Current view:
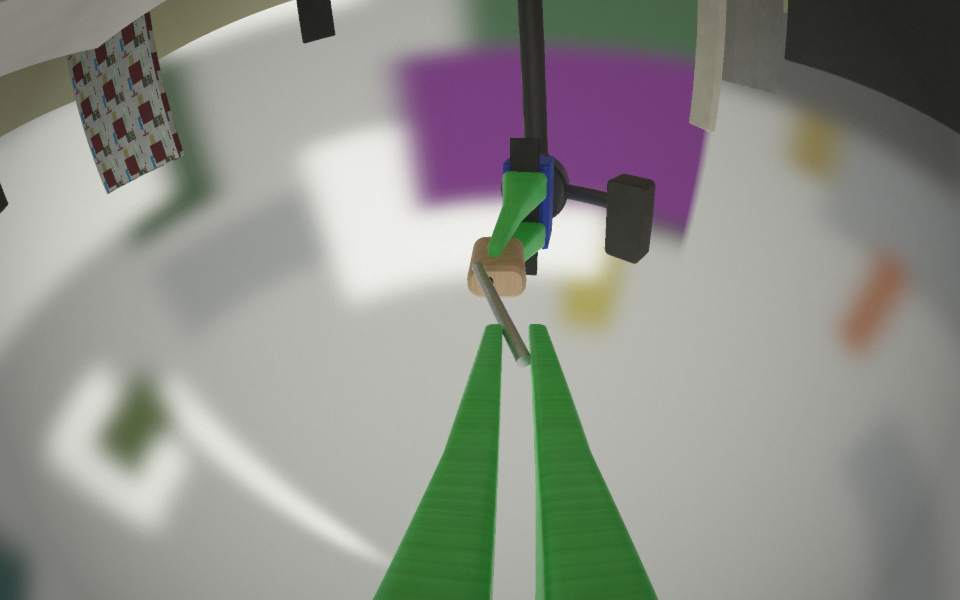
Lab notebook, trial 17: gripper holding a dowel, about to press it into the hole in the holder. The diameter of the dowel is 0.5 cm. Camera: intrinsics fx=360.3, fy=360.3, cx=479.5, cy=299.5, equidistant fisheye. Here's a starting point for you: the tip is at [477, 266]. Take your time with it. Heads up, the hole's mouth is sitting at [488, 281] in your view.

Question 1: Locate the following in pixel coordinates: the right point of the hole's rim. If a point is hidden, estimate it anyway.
[493, 282]
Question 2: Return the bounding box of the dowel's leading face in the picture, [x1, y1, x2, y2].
[471, 261, 482, 271]
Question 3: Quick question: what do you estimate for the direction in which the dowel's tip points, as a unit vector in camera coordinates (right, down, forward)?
[-0.22, -0.51, 0.83]
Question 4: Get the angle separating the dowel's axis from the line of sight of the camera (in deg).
28 degrees
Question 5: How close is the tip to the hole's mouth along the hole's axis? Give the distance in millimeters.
5 mm
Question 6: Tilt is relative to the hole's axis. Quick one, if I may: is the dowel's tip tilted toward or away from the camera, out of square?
Away
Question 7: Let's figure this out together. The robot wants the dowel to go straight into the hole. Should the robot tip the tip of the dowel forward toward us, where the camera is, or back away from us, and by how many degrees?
Forward toward us, 3 degrees.
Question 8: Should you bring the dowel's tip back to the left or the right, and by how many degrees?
The right, 16°
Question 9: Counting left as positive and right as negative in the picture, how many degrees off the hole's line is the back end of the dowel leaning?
-16°
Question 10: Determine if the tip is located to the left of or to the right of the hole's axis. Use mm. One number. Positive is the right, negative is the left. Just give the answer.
-6
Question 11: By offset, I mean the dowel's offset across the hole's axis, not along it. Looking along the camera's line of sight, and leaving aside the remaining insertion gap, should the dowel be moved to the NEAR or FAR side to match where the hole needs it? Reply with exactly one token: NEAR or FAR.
FAR
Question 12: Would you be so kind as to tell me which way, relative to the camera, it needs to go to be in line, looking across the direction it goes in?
Away from the camera
